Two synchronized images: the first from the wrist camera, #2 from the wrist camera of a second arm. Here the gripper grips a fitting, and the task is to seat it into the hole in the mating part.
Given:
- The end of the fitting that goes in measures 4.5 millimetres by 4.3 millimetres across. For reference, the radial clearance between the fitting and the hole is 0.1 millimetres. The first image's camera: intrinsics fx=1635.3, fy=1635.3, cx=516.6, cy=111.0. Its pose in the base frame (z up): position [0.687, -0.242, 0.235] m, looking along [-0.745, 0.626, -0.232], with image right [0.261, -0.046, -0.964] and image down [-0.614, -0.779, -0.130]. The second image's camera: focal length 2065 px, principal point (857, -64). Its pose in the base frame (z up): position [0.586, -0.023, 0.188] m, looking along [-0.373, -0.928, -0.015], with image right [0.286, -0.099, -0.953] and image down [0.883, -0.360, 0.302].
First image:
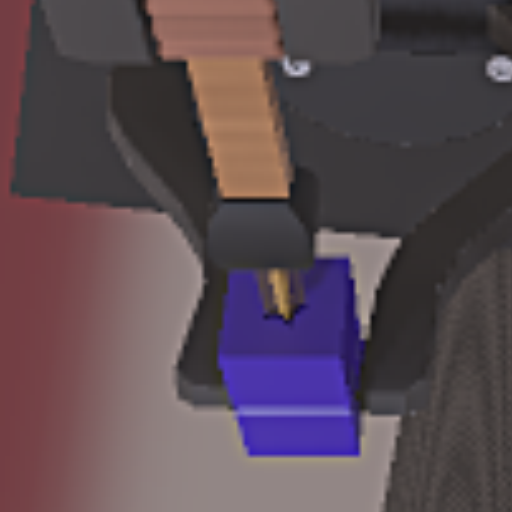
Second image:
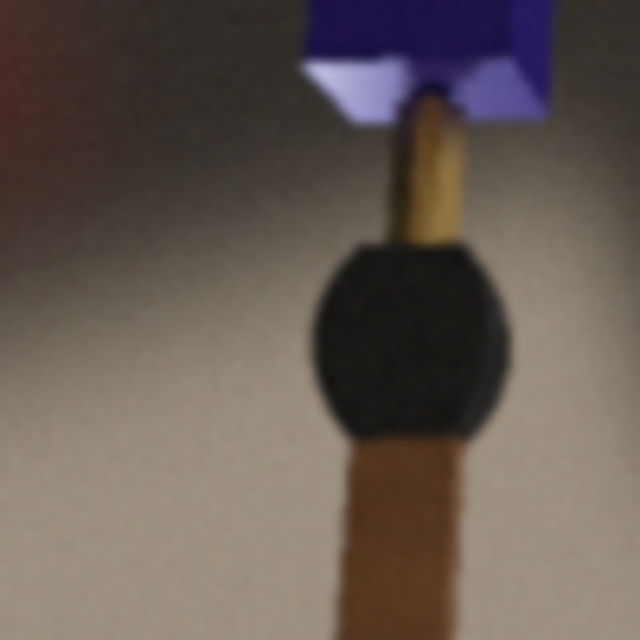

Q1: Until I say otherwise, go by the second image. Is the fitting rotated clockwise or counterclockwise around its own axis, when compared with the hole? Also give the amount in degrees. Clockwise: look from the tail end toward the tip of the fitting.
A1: Can't tell exactly from this view: probably between 18.0° clockwise and 14.0° counterclockwise. A closer look or another angle would help.
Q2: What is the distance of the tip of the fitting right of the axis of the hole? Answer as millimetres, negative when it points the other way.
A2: 0
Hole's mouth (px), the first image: (285, 306)
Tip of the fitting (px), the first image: (284, 302)
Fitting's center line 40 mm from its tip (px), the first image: (228, 58)
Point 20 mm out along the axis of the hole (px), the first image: (260, 197)
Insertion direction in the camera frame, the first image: [0.01, 0.63, 0.78]
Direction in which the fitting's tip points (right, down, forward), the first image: [0.01, 0.63, 0.78]
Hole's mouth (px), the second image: (430, 91)
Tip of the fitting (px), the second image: (429, 103)
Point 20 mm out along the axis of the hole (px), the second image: (410, 406)
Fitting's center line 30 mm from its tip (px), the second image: (398, 591)
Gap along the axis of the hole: 1 mm
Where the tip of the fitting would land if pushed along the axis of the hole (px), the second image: (430, 91)
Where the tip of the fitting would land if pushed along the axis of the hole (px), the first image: (285, 306)
